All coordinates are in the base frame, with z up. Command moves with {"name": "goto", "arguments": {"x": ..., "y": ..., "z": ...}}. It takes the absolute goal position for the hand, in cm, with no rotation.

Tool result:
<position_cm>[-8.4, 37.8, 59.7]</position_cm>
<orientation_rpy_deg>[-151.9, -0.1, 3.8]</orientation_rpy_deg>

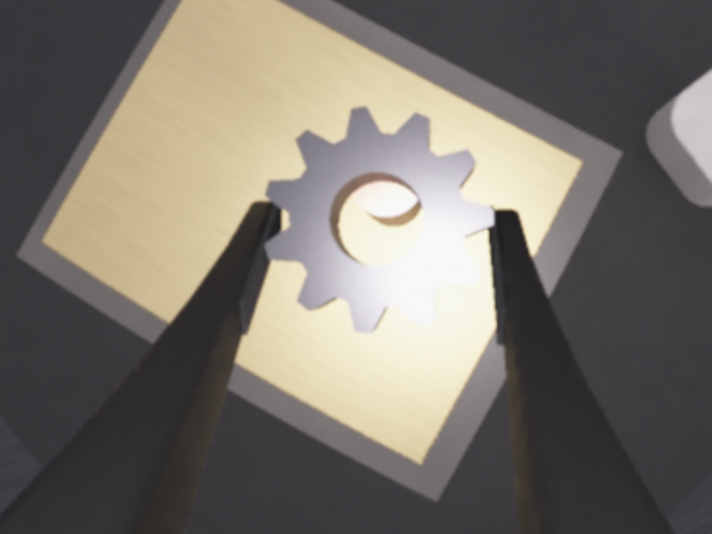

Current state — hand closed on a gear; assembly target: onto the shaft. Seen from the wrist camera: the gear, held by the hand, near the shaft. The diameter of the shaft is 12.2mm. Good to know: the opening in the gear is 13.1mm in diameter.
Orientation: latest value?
[-151.9, -0.1, 3.8]
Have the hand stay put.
{"name": "goto", "arguments": {"x": -8.4, "y": 37.8, "z": 59.7}}
